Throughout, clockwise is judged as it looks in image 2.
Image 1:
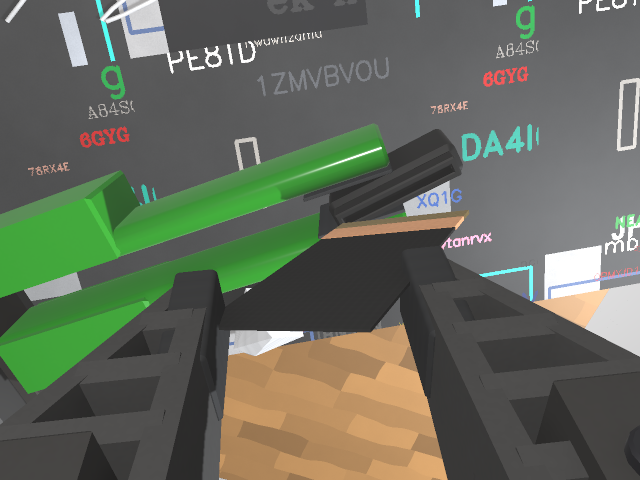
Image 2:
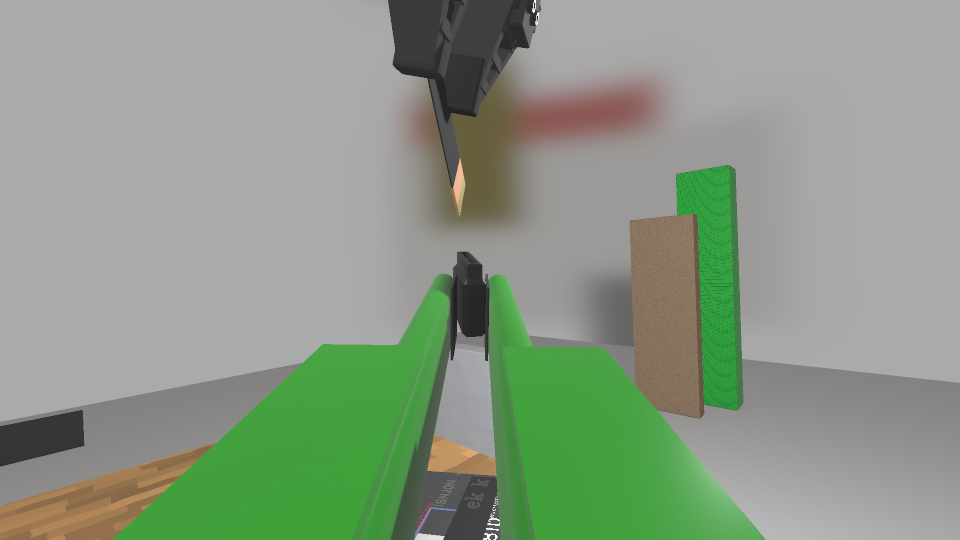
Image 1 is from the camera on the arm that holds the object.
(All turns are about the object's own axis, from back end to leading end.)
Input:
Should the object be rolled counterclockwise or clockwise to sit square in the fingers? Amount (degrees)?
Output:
clockwise, 9°
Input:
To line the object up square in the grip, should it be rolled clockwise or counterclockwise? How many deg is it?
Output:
clockwise, 9°
